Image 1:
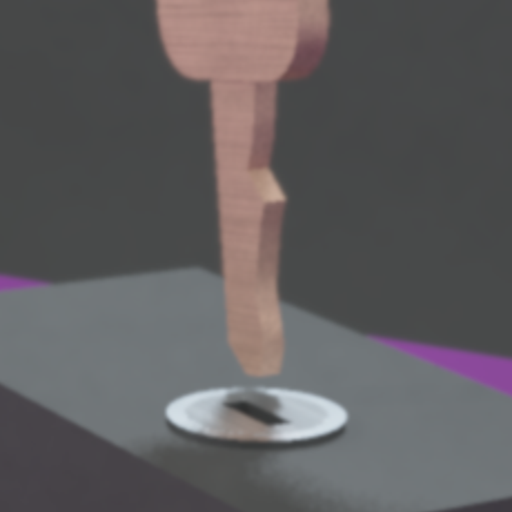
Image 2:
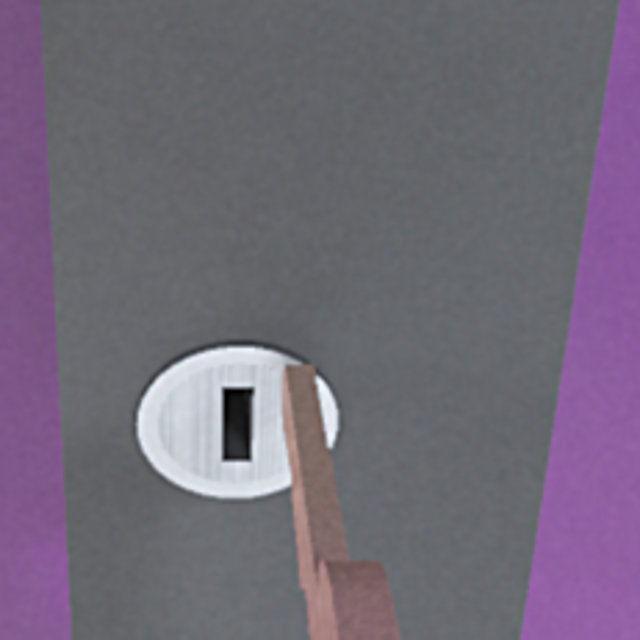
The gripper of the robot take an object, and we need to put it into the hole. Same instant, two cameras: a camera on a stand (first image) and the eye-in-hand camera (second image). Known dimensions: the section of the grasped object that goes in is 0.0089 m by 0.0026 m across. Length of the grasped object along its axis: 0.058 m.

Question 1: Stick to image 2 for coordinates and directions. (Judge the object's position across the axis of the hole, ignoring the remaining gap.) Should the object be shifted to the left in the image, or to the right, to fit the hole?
It should be shifted to the left.
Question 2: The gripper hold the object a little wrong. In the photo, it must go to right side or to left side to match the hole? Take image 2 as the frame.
Left side
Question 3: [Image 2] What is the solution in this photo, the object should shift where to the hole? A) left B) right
A
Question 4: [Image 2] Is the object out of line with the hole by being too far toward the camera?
Yes
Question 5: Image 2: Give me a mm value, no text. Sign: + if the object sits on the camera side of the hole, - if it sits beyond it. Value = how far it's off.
6.0
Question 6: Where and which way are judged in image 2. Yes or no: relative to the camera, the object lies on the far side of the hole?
No
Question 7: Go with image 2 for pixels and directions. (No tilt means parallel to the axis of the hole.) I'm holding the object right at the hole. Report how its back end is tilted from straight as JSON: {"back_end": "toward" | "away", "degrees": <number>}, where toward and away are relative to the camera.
{"back_end": "toward", "degrees": 8}
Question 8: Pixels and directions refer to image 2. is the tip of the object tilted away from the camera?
yes
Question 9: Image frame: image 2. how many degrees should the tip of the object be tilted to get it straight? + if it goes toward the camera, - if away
+8°
